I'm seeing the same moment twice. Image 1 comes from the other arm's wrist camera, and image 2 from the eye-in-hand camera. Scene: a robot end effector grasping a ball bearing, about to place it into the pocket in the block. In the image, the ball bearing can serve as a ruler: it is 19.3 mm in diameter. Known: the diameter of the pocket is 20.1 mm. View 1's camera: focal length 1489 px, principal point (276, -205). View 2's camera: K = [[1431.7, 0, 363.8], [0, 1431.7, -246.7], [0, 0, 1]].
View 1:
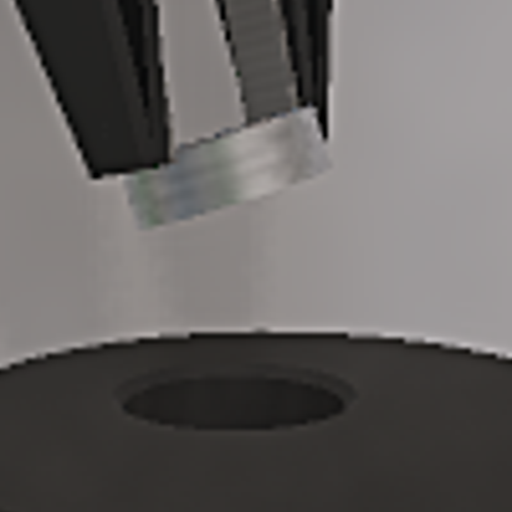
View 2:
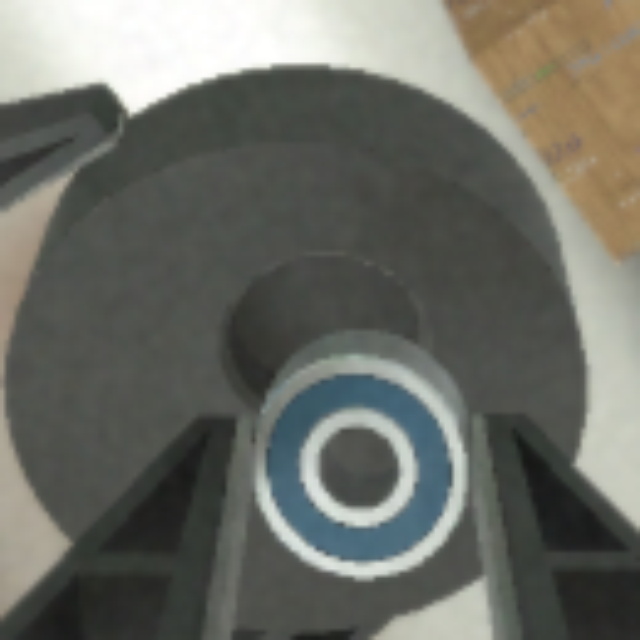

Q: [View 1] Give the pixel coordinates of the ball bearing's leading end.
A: (234, 198)
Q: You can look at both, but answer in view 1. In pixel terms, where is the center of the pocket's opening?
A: (234, 393)
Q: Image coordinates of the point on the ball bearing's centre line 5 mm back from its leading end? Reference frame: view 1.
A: (219, 146)
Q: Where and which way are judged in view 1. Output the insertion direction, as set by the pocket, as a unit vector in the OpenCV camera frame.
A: [-0.01, 0.99, -0.12]
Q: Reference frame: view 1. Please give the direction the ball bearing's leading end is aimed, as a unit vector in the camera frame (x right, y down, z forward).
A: [0.29, 0.94, -0.19]
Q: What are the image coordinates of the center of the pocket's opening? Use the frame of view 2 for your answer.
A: (325, 345)
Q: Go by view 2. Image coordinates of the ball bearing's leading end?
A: (365, 435)
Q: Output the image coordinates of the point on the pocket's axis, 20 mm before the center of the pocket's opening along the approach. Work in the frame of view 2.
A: (320, 495)
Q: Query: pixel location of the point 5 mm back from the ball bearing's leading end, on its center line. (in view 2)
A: (359, 461)
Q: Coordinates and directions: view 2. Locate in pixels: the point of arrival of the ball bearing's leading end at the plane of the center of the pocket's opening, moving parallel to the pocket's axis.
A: (364, 318)
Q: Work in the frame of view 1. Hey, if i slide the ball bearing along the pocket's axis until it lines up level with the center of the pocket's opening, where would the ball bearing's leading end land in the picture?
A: (232, 378)
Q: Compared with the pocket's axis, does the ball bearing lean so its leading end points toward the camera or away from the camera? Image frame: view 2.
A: away
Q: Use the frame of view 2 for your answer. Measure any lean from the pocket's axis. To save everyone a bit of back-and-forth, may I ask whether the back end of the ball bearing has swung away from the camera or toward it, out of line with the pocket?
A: Toward
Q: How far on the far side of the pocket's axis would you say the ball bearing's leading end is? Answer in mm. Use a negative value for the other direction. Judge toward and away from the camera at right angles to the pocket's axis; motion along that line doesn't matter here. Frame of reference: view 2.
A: -3.3
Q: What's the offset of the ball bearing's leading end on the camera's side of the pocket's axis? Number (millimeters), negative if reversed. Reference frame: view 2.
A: 3.3
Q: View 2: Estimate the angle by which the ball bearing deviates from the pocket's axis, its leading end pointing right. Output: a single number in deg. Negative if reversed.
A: 6
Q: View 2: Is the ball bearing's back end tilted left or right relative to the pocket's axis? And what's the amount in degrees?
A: 6° left
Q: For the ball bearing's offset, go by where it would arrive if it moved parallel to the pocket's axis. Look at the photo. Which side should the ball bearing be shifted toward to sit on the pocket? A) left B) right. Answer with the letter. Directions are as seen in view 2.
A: A
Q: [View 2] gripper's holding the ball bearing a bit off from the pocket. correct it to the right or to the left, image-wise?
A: to the left
